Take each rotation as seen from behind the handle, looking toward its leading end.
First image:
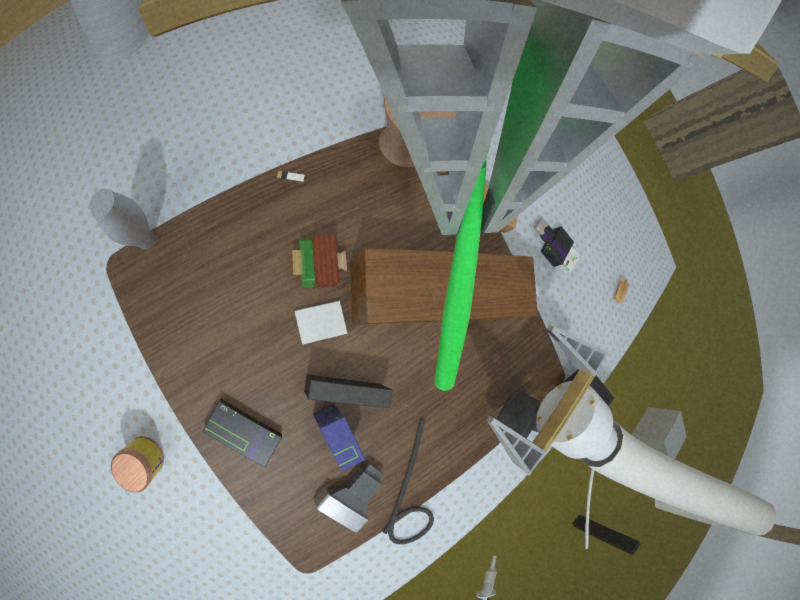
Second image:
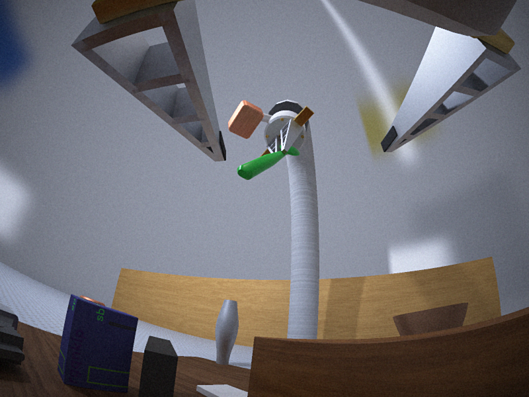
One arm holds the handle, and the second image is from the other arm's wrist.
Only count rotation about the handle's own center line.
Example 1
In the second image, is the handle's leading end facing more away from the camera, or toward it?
Toward
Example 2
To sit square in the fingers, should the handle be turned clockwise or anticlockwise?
Anticlockwise
